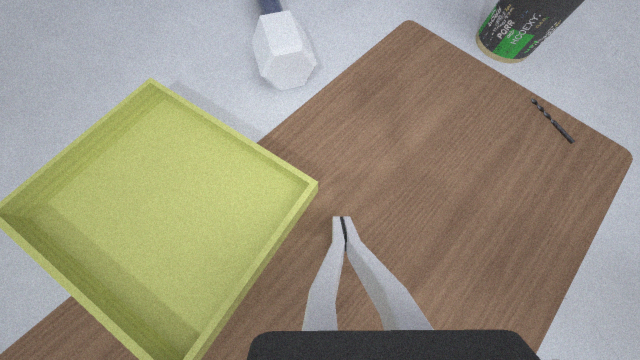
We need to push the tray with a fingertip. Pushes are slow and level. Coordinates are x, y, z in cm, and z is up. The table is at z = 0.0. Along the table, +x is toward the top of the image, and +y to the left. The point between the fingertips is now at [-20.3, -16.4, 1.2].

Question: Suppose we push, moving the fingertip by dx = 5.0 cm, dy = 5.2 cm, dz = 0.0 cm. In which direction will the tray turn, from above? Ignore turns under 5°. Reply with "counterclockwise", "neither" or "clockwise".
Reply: counterclockwise

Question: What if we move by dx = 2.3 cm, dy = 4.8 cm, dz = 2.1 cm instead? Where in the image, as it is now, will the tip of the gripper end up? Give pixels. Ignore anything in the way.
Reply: [263, 180]

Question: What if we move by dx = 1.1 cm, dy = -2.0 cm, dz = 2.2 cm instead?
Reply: [379, 199]

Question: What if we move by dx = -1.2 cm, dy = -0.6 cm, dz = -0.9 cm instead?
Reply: [349, 245]

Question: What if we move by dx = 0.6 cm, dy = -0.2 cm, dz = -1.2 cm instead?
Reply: [341, 218]
